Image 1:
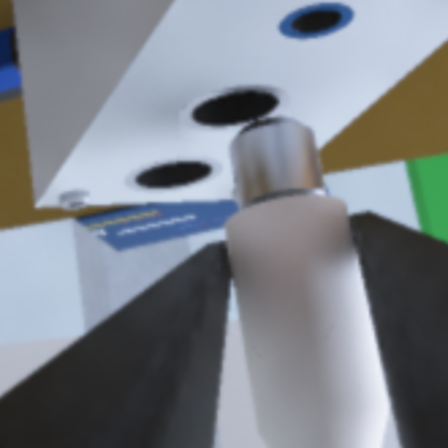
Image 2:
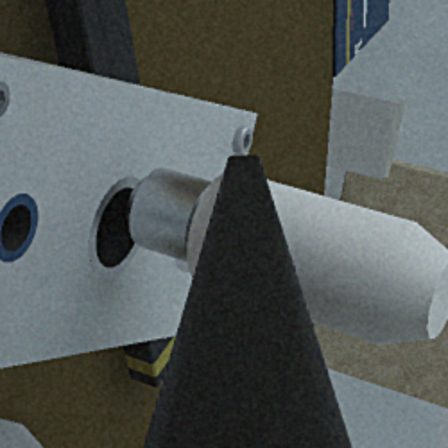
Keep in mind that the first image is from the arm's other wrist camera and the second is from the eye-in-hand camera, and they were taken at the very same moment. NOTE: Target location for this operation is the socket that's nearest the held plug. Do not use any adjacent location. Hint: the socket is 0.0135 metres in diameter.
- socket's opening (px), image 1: x=235, y=108
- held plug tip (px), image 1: x=269, y=129
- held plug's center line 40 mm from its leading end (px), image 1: x=318, y=395
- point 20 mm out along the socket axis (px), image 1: x=257, y=236
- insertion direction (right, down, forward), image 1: [-0.18, -0.93, 0.33]
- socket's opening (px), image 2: x=119, y=227
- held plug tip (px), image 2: x=143, y=204
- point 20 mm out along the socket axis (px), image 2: x=228, y=260
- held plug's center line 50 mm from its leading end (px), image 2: x=439, y=296
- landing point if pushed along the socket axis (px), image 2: x=124, y=198
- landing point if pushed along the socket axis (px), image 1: x=265, y=107

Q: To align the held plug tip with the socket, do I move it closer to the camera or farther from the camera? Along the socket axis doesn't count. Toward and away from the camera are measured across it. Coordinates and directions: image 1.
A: closer

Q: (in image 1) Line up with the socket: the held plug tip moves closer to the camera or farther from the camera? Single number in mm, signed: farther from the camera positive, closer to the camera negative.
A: -1.7

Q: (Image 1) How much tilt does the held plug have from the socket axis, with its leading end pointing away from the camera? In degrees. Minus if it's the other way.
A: 2

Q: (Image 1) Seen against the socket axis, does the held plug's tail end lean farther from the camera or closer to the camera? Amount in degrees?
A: closer, 2 degrees

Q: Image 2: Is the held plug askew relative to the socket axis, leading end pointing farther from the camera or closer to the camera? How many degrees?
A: farther, 1 degree
